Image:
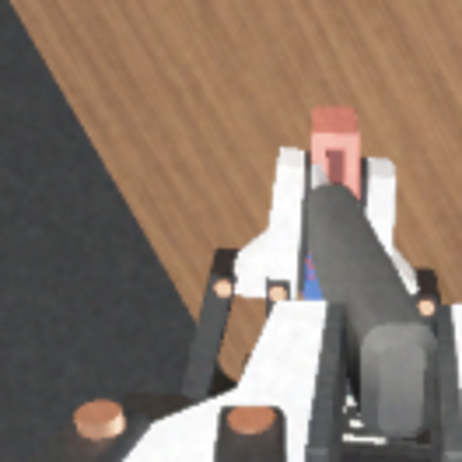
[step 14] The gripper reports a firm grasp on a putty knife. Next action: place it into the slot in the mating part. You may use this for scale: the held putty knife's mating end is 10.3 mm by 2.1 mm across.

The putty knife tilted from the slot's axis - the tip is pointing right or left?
Left

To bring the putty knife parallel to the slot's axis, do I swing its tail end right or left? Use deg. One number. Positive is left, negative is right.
6

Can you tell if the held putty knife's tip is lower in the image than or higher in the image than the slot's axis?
Higher

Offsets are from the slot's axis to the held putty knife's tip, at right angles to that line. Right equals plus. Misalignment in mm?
-5.2 mm

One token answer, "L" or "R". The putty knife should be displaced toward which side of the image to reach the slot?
R

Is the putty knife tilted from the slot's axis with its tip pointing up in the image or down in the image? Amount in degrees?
Down, 1°
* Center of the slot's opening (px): [335, 176]
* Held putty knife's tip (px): [313, 180]

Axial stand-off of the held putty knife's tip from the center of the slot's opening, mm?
Can't tell exactly when looking along the axis: probably 11 to 35 mm. A look from the side would help.
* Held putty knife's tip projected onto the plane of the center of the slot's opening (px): [314, 162]
